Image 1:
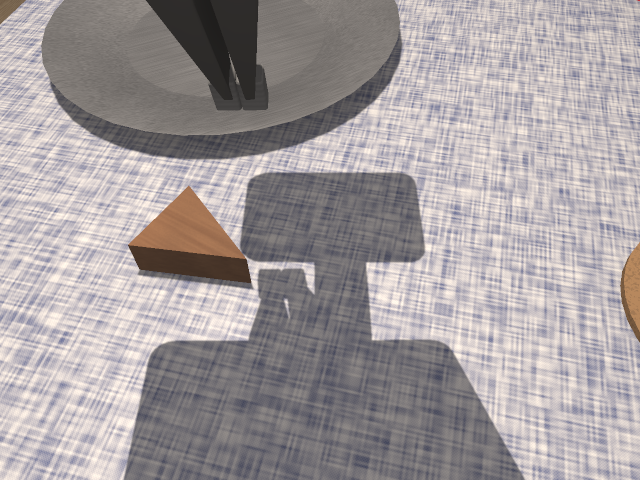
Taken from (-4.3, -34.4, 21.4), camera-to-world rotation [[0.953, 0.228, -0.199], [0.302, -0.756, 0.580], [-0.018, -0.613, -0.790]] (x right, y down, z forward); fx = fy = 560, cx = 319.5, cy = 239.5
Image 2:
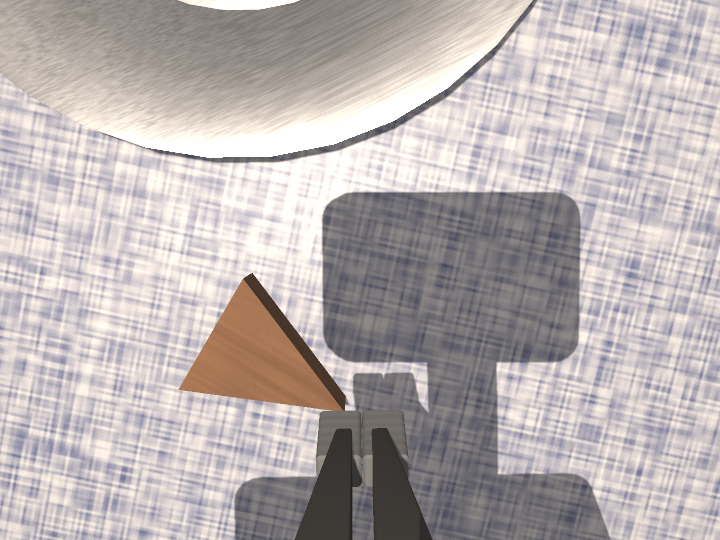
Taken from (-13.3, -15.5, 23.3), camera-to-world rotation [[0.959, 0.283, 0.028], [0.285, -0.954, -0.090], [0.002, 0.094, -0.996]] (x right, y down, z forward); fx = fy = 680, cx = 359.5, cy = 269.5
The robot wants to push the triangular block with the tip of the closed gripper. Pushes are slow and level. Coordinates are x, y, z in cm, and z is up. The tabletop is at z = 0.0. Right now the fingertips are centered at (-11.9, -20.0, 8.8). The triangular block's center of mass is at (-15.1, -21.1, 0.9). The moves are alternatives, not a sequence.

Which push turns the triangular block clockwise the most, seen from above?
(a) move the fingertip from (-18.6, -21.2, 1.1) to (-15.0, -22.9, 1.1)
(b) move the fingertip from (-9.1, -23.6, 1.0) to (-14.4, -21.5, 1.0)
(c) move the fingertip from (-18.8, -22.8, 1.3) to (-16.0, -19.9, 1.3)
(c)

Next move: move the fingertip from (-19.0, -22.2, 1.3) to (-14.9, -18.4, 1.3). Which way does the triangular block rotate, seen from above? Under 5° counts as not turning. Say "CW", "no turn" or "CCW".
CW

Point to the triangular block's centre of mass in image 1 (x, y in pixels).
(191, 241)

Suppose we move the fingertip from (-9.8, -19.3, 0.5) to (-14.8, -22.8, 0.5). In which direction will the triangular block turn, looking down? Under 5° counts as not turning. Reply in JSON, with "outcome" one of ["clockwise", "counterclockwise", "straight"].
{"outcome": "clockwise"}

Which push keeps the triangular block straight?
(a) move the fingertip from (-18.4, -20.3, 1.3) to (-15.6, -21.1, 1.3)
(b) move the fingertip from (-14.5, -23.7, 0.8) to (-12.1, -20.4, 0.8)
(a)

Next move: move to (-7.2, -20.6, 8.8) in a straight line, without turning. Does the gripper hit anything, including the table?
No.
